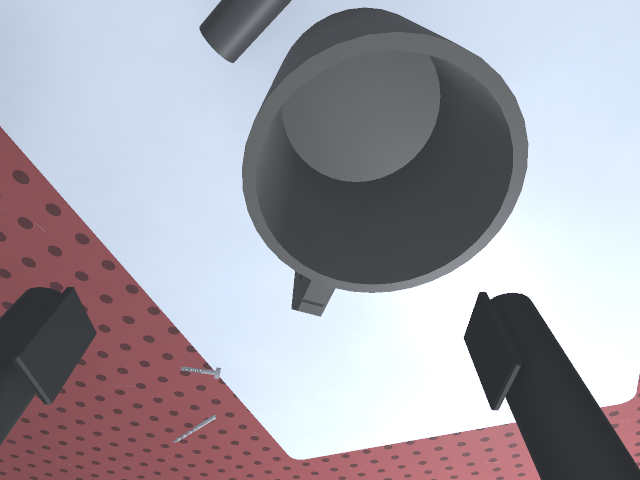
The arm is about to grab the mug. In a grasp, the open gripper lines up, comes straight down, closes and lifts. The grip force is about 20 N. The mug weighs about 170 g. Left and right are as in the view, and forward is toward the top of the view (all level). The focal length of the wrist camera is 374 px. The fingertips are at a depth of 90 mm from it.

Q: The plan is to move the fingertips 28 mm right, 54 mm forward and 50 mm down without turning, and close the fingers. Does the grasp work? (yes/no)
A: no

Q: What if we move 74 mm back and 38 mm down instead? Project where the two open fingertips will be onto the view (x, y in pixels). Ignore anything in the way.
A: (192, 367) and (403, 370)

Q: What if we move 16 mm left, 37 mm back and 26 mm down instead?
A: (116, 330) and (376, 333)

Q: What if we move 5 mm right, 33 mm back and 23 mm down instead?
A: (172, 329) and (441, 333)
